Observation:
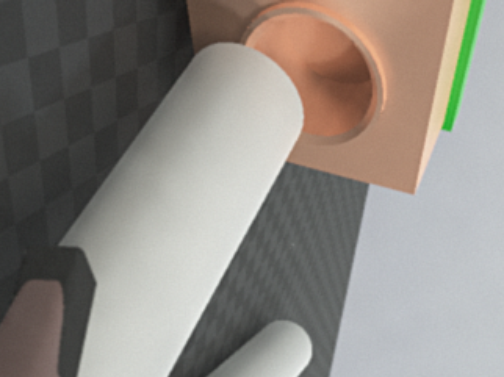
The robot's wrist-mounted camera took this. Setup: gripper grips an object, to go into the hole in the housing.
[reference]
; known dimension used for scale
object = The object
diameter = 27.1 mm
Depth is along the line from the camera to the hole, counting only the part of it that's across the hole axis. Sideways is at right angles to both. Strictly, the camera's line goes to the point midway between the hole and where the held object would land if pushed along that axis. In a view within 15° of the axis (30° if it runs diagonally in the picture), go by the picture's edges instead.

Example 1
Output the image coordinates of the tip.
(244, 102)

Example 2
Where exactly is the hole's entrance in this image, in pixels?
(308, 85)

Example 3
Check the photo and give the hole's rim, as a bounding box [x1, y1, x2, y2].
[248, 21, 370, 139]

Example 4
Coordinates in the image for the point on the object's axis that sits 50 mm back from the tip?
(138, 271)

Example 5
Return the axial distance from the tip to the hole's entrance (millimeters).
10 mm

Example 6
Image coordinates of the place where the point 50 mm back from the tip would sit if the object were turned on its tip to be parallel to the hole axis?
(137, 269)

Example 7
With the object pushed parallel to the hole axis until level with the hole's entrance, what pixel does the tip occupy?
(262, 74)

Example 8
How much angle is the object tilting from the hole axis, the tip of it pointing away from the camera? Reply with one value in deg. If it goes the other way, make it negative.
-1

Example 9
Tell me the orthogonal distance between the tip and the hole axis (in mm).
11 mm
